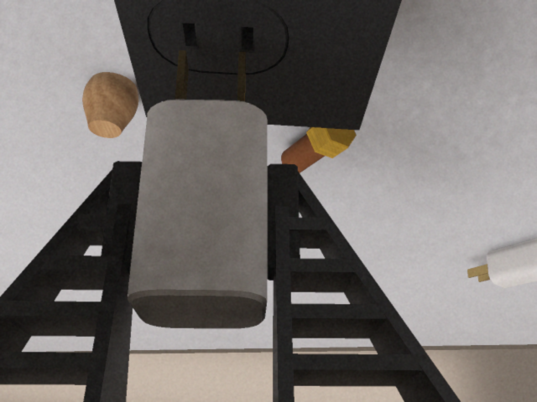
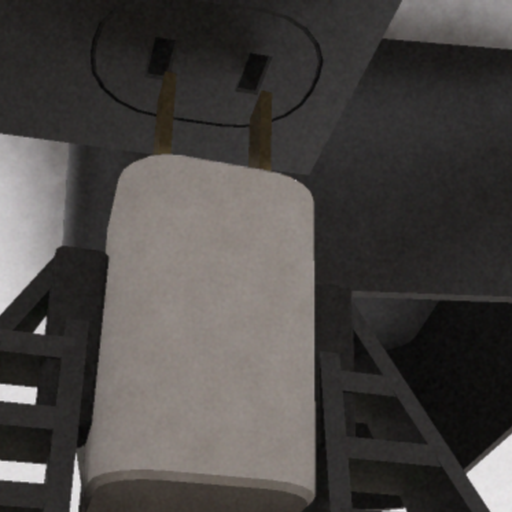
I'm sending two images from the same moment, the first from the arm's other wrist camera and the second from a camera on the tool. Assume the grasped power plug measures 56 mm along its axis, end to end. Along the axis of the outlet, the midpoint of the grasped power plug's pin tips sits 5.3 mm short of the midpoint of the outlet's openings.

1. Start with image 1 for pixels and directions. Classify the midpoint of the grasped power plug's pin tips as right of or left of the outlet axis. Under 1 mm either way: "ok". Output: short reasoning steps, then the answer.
Tip at [213, 59], outlet at [218, 38]
Gap along the axis ≈ 5.3 mm
Pushed straight in, it lands at [215, 40]
Its miss has a component of 2.8 px left
Scale that way ≈ 4.54 px/mm
Offset = 2.8 / 4.54 = 0.6 mm
=> ok
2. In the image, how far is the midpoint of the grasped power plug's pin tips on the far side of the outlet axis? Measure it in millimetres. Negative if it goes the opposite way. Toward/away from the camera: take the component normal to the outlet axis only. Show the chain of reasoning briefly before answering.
Image 1: tip at [213, 59], outlet at [218, 38]
Image 2: tip at [214, 95], outlet at [207, 66]
Let g be the gap along the axis, d the offset away from image 1's camera, and s the offset to the right in image 1
s ≈ -0.6 mm
In image 1 it looks 4.6 mm out along the axis: 0.75 g + 0.66 d = 4.6
In image 2 it looks 3.6 mm out along the axis: 0.76 g - 0.61 d - 0.21 s = 3.6
Solving: g = 5.3 mm, d = 0.9 mm
=> 0.9
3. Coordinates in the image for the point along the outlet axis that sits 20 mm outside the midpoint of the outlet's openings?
[209, 113]
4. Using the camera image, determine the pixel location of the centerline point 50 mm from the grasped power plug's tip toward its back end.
[201, 278]
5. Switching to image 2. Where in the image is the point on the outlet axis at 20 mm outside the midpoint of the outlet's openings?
[208, 191]
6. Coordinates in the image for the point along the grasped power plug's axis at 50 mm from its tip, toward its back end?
[195, 455]
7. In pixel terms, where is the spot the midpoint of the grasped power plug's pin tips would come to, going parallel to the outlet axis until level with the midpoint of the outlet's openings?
[214, 63]
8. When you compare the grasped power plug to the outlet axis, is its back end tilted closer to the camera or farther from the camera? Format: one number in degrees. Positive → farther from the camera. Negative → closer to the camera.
-1
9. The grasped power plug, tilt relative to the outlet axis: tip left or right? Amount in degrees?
Right, 3°
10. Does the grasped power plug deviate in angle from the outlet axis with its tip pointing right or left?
Right
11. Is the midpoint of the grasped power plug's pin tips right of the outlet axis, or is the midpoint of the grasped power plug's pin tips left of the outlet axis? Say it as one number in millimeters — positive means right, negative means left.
0.9
